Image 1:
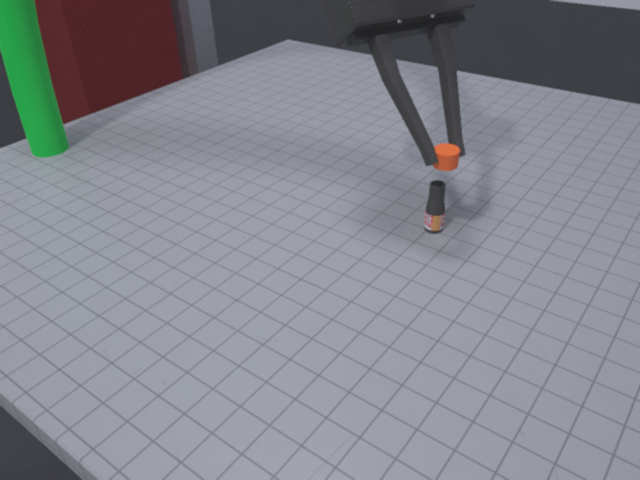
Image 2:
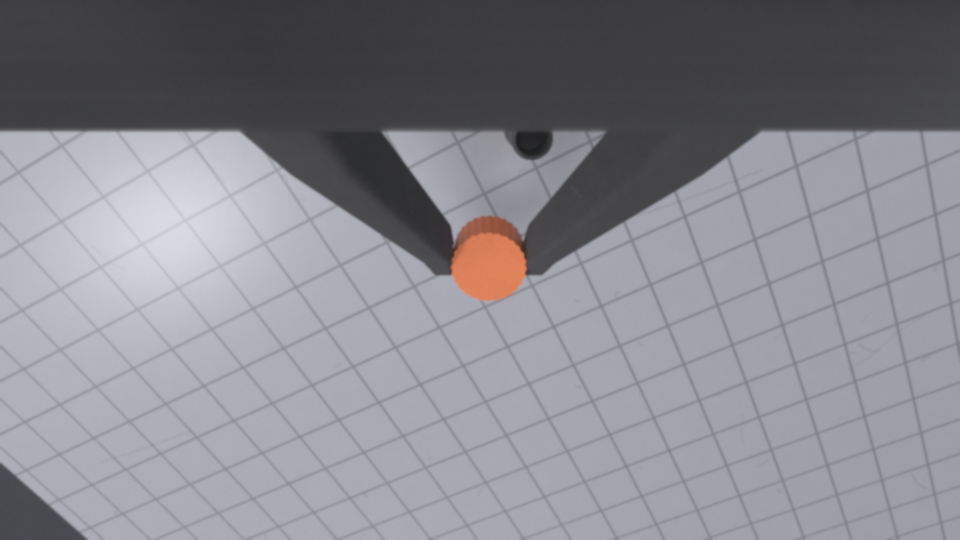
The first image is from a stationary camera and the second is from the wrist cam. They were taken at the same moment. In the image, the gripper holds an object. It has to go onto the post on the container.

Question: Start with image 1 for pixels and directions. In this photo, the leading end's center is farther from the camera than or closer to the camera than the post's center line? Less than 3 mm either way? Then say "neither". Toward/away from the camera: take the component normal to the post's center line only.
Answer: Closer
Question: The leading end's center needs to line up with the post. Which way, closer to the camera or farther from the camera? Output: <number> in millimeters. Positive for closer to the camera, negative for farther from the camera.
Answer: -33
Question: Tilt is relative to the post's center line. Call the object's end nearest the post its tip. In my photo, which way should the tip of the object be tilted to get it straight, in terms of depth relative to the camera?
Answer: Toward the camera
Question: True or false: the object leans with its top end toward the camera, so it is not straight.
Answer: True
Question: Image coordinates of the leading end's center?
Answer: x=445, y=164
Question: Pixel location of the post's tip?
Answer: x=437, y=183
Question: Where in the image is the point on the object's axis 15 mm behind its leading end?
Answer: x=446, y=149
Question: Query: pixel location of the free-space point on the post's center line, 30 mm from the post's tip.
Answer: x=440, y=156
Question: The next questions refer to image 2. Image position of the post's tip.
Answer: x=532, y=139
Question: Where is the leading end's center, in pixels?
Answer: x=489, y=248
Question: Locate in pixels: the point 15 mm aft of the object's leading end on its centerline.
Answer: x=488, y=267
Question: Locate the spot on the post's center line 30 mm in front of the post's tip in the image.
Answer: x=540, y=155
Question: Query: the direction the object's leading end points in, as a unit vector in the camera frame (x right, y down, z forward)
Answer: [0.02, -0.43, 0.90]
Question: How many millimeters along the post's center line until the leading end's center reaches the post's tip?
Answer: 38 mm
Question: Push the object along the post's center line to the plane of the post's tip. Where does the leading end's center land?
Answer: x=487, y=213
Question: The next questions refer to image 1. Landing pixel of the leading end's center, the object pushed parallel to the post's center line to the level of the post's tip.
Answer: x=441, y=201
